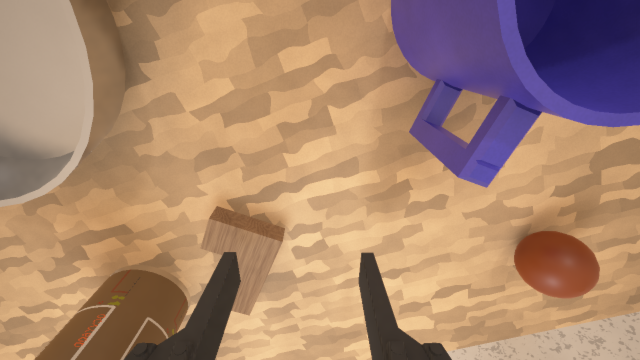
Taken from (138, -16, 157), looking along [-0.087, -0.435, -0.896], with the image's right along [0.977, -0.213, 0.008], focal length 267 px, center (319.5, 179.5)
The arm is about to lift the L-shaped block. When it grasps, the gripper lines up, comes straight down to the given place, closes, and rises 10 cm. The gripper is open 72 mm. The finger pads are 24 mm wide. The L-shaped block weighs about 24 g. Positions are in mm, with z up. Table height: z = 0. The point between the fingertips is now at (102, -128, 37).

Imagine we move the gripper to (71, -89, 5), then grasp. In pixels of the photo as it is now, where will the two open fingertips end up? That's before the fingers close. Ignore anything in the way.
(185, 195) and (295, 195)

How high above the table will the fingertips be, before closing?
5 mm

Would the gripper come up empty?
Yes
